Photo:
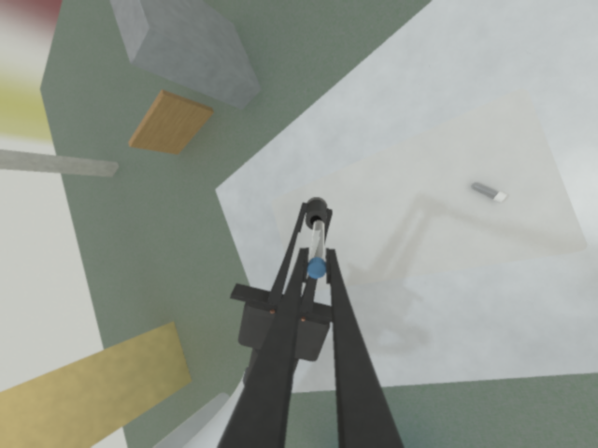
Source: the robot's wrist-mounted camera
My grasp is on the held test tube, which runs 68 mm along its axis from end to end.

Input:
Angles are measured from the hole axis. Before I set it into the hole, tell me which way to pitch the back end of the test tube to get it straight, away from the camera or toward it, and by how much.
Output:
Away from the camera by 1.5°
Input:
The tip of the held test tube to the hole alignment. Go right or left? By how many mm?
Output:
2.5 mm left
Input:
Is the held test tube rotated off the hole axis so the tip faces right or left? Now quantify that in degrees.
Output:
1.0° right
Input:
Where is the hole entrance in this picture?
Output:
(316,220)
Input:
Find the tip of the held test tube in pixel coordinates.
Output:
(319,225)
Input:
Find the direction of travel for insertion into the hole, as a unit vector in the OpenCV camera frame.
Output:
[0.08, -0.39, 0.92]
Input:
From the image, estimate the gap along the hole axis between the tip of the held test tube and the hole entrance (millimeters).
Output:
9.5
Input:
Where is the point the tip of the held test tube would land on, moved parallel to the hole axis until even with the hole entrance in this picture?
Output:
(319,220)
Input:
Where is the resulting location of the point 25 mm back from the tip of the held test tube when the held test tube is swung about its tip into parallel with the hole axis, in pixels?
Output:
(318,238)
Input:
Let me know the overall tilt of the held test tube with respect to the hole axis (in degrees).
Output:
1.8
